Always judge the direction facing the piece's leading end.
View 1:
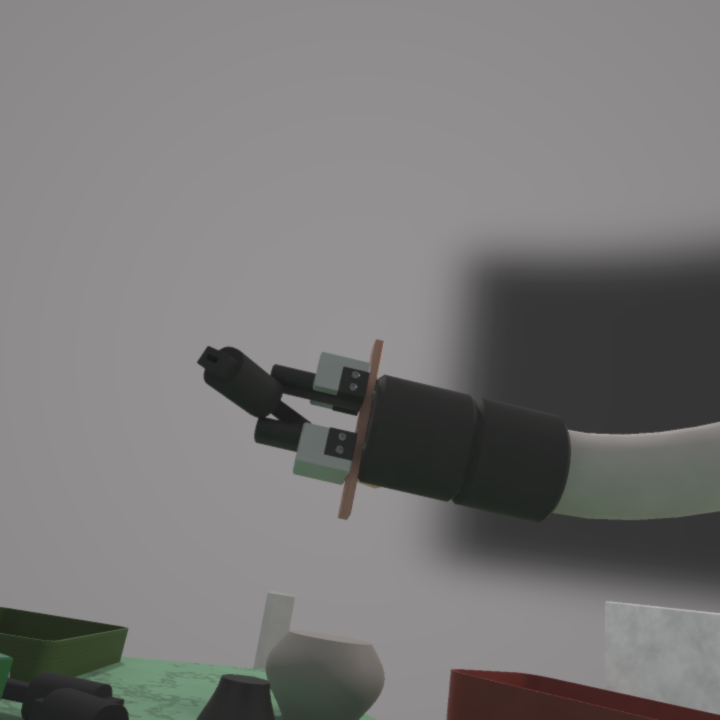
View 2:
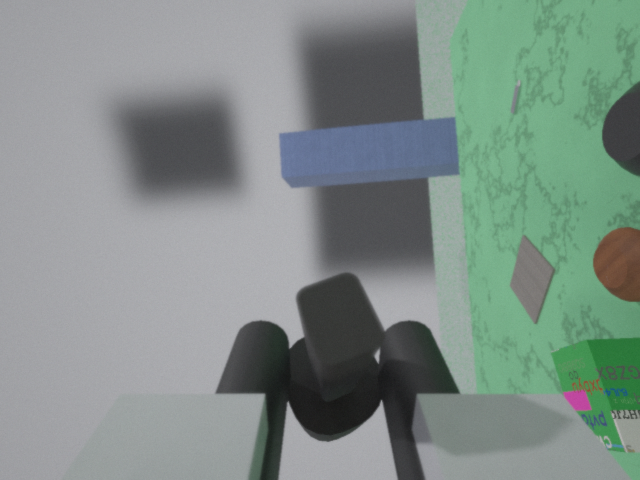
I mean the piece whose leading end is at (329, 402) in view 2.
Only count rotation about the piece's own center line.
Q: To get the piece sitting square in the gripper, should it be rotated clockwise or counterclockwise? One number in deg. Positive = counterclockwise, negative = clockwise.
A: +22
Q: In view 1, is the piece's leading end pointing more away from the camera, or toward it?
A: toward
